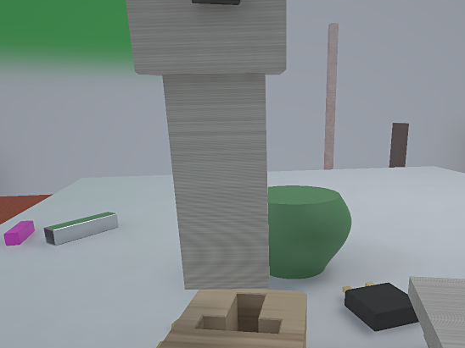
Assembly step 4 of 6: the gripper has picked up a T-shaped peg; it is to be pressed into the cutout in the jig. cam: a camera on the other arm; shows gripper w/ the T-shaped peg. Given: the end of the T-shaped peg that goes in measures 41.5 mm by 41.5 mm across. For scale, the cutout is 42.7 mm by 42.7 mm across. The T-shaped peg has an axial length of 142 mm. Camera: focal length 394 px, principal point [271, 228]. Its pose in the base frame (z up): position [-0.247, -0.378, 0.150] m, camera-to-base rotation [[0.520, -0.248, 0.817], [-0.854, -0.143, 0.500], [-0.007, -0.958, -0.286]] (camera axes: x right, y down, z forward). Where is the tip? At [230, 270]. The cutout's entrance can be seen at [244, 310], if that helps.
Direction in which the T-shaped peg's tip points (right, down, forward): [0.02, 0.94, 0.35]
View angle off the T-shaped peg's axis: 64 degrees
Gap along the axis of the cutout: 23.8 mm
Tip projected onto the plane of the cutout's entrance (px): [232, 309]
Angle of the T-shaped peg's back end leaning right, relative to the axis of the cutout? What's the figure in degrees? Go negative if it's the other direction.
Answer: -1
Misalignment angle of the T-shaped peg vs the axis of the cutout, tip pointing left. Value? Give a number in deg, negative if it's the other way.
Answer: -1
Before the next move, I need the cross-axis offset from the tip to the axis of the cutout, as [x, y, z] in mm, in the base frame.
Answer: [3.0, -6.0, 0.0]
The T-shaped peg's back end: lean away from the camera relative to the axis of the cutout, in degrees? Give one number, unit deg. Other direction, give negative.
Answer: -4
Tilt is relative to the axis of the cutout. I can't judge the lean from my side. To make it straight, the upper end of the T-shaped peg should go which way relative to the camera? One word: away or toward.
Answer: away
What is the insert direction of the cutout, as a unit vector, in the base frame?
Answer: [0.00, 0.00, -1.00]
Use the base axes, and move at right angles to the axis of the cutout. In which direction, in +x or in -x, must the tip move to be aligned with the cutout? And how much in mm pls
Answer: +x, 3.0 mm
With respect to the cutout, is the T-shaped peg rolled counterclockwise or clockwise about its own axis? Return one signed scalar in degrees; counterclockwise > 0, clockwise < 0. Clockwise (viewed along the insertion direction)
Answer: 7
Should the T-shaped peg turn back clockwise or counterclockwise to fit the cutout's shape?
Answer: clockwise
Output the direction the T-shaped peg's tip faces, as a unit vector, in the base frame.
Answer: [0.06, 0.03, -1.00]
